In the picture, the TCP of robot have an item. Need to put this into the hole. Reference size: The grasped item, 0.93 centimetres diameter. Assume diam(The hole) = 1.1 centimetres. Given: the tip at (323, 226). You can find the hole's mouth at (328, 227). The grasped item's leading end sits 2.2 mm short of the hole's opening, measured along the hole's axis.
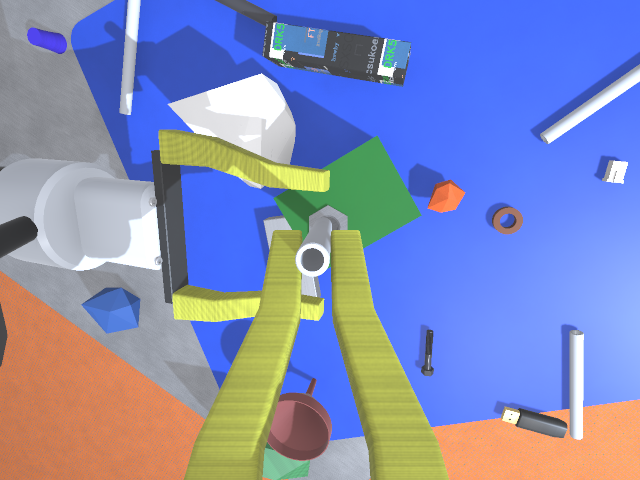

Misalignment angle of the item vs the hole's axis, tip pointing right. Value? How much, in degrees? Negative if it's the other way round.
0
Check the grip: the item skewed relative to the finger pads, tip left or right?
Right
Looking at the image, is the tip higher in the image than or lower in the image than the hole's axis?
Higher
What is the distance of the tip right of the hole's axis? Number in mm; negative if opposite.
-2.6
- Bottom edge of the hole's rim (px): (328, 237)
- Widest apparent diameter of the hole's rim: 21 px
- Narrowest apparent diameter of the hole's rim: 20 px
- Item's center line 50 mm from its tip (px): (319, 238)
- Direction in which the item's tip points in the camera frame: [0.05, -0.14, 0.99]
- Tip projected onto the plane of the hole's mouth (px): (323, 225)
